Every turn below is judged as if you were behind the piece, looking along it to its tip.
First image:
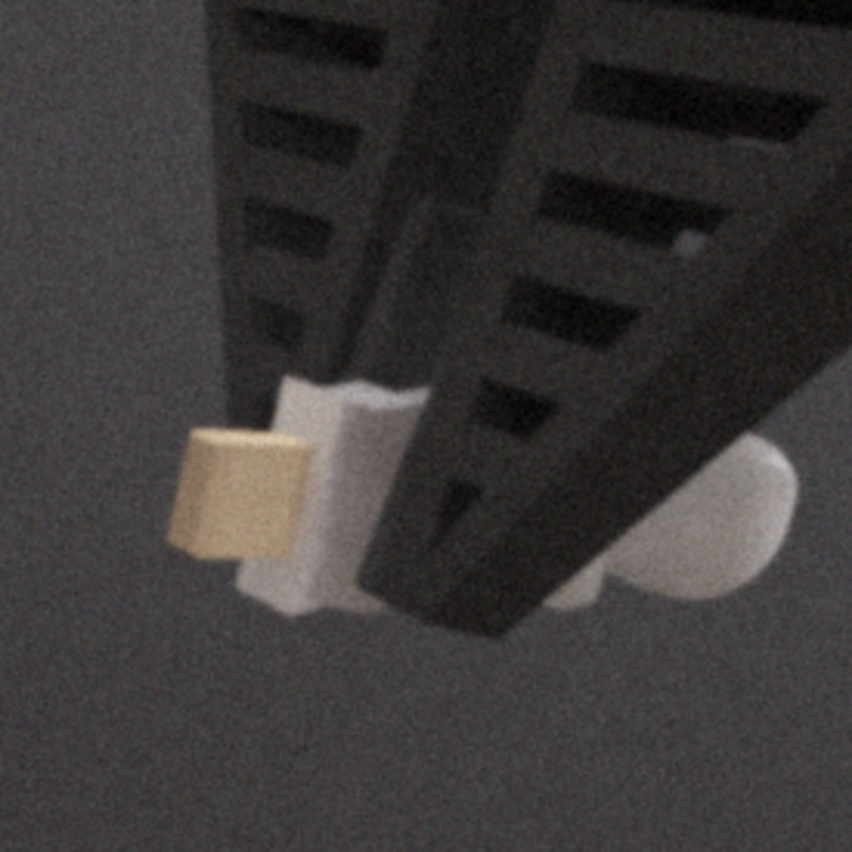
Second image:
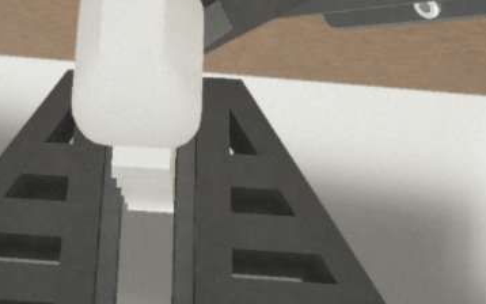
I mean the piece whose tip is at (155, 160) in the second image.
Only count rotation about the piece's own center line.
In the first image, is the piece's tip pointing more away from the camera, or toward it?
toward
